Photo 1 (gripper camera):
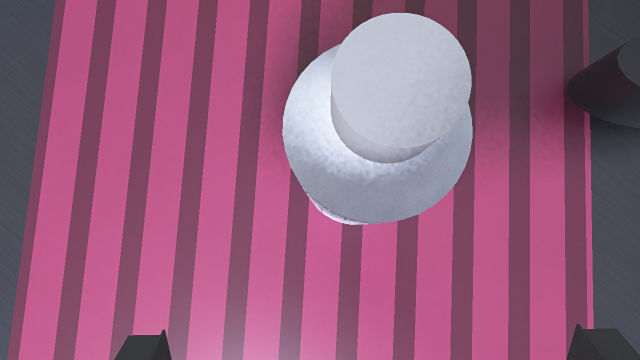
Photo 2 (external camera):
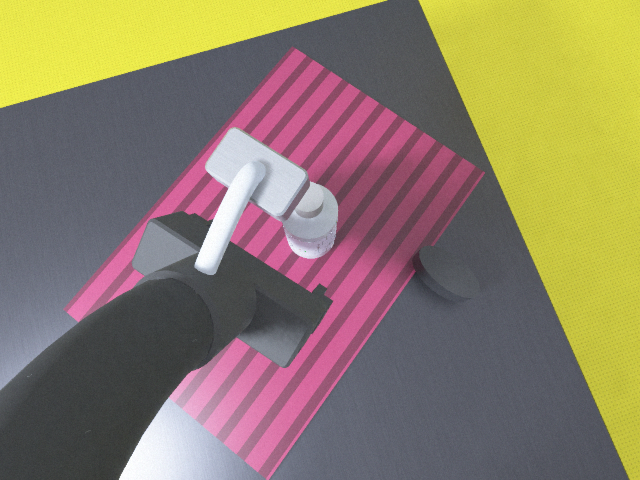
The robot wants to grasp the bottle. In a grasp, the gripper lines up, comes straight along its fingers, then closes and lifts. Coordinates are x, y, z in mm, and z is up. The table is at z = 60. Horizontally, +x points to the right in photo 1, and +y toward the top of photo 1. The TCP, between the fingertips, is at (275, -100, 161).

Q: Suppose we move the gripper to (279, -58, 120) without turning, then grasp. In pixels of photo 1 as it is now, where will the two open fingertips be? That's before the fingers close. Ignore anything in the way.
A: (228, 205) and (508, 200)

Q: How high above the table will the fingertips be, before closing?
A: 60 mm

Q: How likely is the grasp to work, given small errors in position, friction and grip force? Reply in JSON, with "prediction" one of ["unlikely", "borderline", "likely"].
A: {"prediction": "borderline"}
